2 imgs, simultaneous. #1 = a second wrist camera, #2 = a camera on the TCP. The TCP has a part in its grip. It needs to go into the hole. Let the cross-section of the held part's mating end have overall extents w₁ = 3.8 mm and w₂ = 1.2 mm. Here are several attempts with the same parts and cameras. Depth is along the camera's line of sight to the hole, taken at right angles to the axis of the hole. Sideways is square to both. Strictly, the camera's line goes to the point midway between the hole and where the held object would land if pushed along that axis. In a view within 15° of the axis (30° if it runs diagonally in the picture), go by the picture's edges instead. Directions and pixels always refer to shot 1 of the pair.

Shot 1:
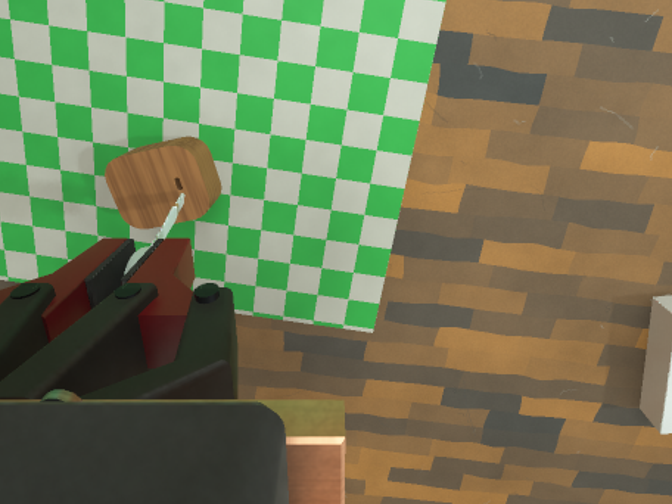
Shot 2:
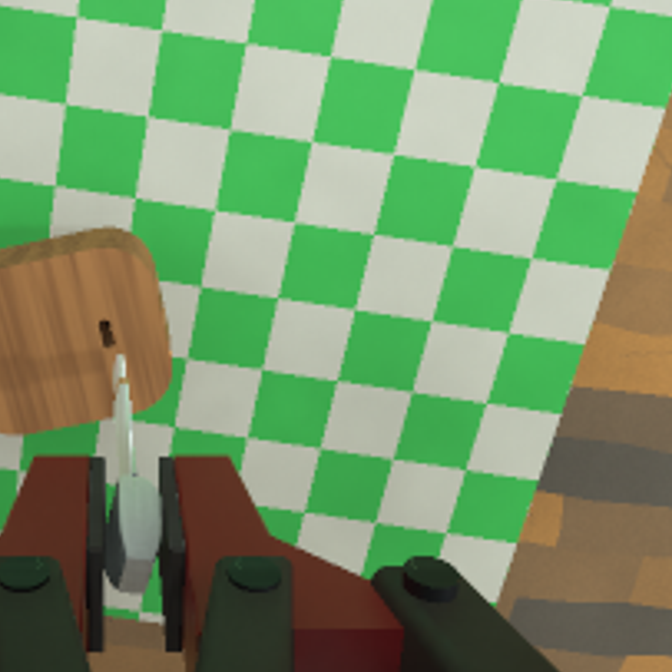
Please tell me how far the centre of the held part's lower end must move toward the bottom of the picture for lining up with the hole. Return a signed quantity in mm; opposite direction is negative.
-4.3

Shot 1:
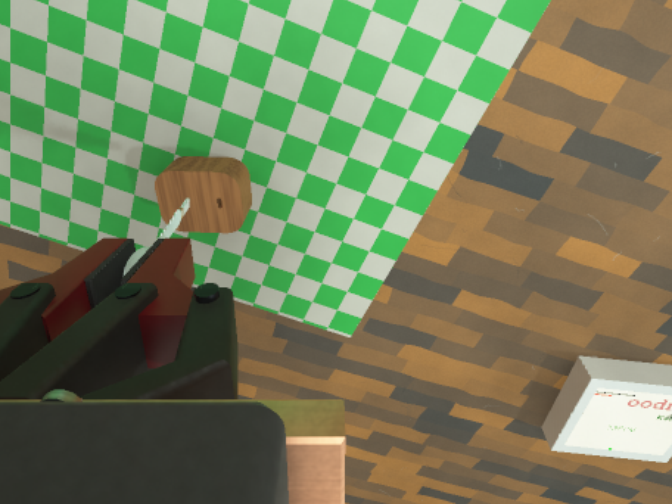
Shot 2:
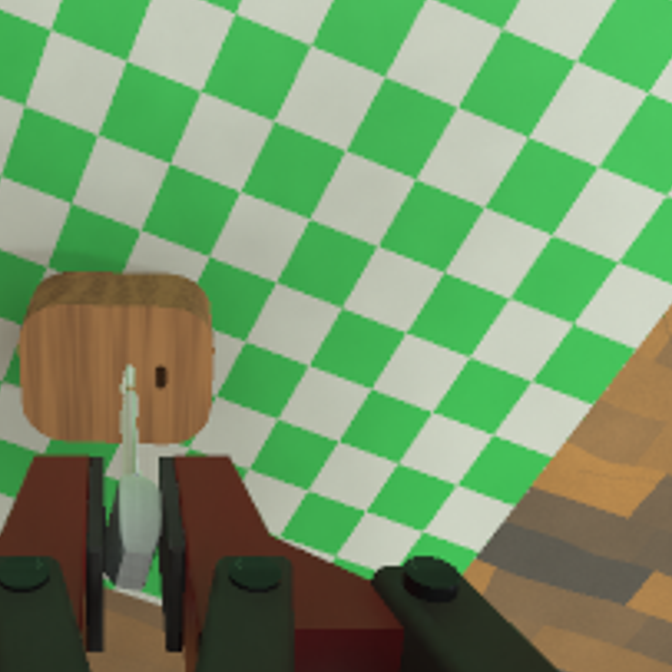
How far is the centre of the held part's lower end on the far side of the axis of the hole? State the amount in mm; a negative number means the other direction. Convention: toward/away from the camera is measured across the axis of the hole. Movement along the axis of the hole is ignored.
-3.8
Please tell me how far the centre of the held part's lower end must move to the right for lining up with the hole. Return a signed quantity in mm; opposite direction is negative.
+9.1
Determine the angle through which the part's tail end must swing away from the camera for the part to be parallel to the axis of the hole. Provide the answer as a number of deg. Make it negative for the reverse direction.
+2.4

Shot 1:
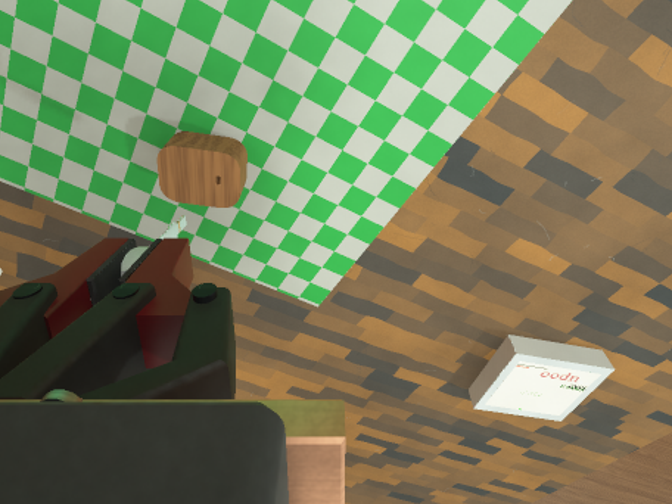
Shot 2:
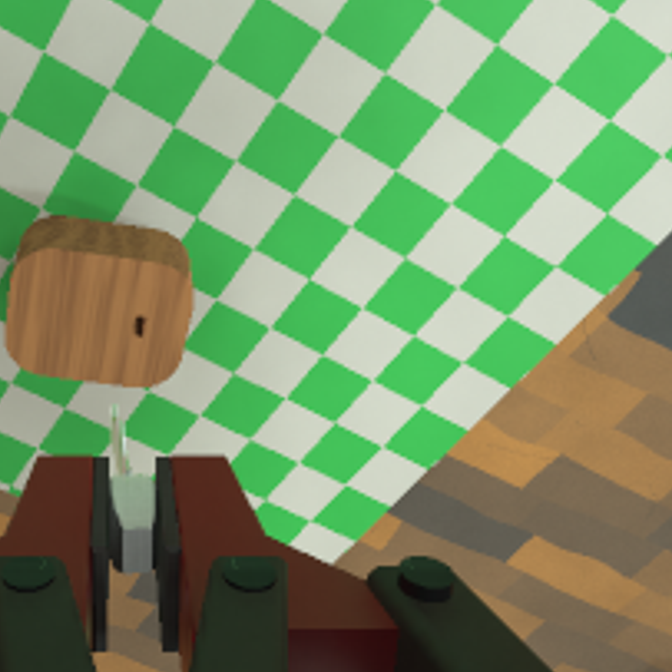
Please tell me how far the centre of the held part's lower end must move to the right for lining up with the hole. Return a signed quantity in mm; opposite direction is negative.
+4.0
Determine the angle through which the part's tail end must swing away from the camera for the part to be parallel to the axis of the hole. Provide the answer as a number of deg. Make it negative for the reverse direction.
+17.8

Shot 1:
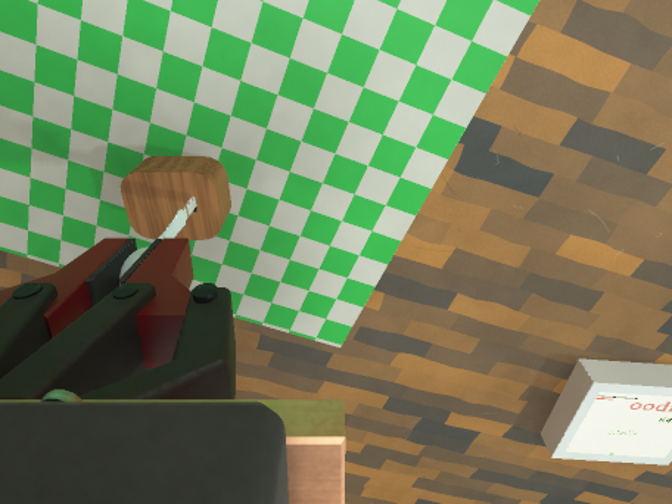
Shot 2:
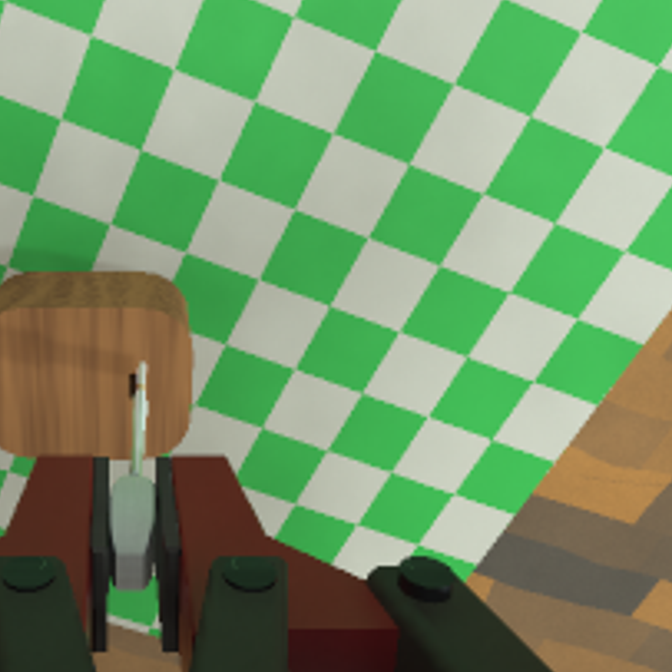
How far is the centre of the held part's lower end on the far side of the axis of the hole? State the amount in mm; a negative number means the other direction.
-3.3
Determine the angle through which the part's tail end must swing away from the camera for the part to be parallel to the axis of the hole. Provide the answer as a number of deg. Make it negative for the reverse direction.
-2.1

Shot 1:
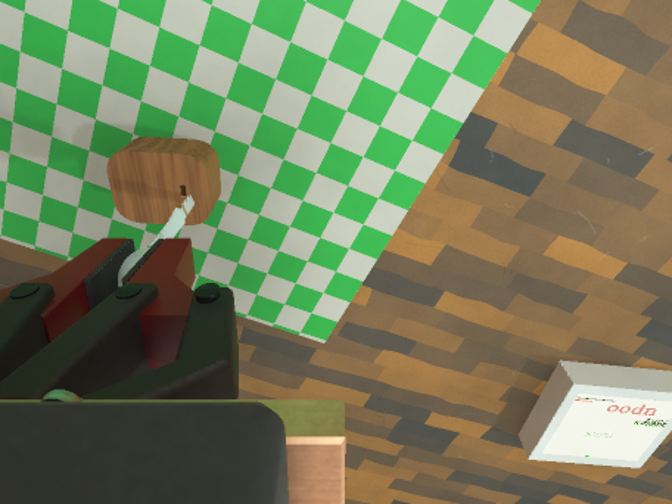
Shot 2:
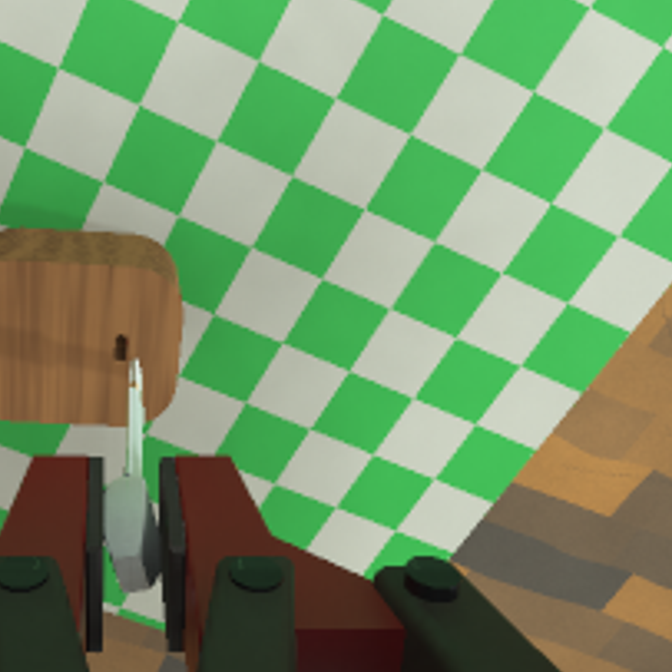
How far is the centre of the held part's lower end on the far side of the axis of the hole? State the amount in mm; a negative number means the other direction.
+1.2
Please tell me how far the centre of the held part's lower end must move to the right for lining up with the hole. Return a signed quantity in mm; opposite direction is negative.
-3.9
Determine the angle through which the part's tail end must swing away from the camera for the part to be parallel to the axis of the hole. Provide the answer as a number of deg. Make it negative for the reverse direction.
-3.2
